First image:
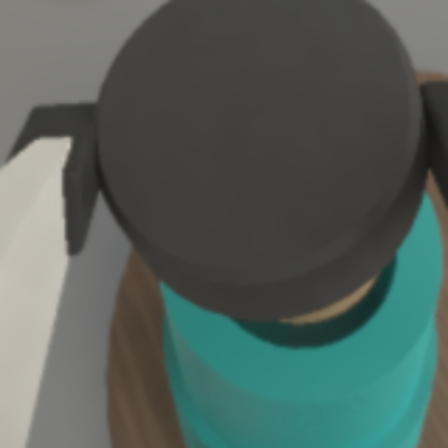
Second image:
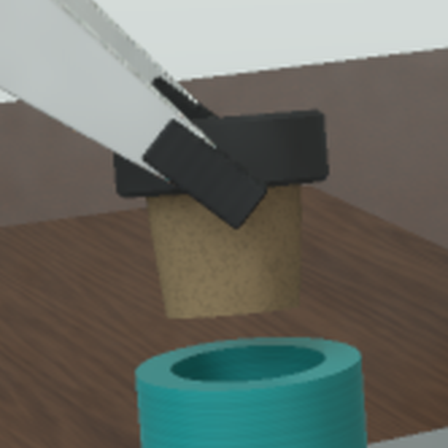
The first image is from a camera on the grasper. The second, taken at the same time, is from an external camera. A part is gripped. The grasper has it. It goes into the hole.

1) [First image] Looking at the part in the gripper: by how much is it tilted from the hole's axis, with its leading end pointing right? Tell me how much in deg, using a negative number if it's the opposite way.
9

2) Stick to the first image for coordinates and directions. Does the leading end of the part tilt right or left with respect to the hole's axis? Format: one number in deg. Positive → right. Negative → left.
9
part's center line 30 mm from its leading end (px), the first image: (255, 117)
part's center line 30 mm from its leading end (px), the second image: (218, 134)
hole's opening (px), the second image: (248, 363)
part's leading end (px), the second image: (233, 311)
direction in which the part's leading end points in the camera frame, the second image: [0.08, 1.00, 0.01]
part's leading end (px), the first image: (300, 228)
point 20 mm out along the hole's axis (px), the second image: (239, 247)
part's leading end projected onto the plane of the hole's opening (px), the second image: (237, 364)
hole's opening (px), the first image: (298, 242)
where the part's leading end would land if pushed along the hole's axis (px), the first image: (300, 256)
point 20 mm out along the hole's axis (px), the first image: (298, 176)

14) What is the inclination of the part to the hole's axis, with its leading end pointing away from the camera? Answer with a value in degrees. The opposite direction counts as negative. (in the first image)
1

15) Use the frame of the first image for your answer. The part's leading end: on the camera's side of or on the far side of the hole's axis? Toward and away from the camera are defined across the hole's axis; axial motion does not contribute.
camera's side

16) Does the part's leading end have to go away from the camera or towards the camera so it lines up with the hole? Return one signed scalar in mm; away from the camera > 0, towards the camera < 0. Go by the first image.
2
